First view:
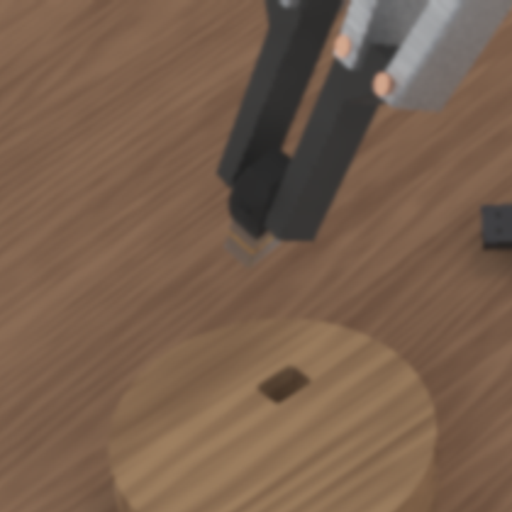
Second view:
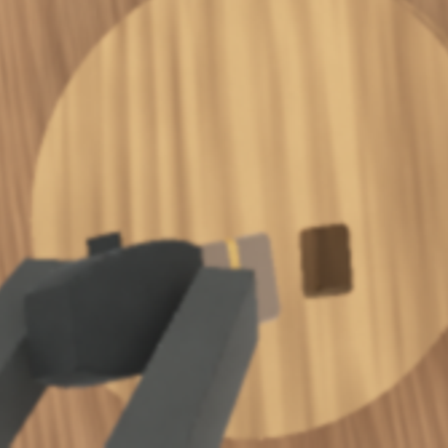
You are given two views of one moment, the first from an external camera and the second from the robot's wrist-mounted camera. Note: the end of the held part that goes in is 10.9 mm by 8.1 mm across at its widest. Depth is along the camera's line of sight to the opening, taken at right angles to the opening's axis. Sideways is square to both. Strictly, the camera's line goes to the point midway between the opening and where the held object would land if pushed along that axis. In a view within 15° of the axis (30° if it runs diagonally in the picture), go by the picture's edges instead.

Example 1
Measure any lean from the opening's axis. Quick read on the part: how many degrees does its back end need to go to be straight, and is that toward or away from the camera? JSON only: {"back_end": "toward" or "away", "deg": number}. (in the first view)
{"back_end": "away", "deg": 18}
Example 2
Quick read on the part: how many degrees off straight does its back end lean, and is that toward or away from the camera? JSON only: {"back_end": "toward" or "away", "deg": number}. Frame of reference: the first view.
{"back_end": "toward", "deg": 18}
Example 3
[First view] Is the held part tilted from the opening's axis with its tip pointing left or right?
left
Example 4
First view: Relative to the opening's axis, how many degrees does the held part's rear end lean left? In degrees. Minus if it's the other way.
-11
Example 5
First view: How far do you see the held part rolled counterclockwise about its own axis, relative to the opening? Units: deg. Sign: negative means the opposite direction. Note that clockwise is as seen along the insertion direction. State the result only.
7
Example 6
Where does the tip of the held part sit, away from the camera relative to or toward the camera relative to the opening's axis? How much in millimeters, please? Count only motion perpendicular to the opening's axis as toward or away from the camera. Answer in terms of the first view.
0.5 mm toward
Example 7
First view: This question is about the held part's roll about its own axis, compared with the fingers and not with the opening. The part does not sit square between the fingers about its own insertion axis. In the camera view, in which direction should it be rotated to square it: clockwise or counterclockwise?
Clockwise
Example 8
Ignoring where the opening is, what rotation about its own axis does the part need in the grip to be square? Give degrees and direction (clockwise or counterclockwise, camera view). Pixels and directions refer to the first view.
17° clockwise
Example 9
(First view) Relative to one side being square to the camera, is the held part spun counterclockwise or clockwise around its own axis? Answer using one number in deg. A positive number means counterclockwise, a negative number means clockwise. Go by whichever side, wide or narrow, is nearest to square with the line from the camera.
-30
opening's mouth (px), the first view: (283, 384)
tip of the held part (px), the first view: (252, 245)
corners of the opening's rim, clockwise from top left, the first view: (254, 387), (290, 363), (313, 381), (277, 405)
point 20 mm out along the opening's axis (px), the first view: (277, 322)
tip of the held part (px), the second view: (251, 279)
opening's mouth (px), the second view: (326, 260)
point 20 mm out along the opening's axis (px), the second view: (292, 279)
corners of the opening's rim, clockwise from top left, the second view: (298, 228), (348, 222), (353, 293), (303, 299)
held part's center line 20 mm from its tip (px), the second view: (137, 308)
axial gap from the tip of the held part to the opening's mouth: 44.8 mm
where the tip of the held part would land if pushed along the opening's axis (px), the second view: (335, 238)
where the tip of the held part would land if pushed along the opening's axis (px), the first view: (267, 387)
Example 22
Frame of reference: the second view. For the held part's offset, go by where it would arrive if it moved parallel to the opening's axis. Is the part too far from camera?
No
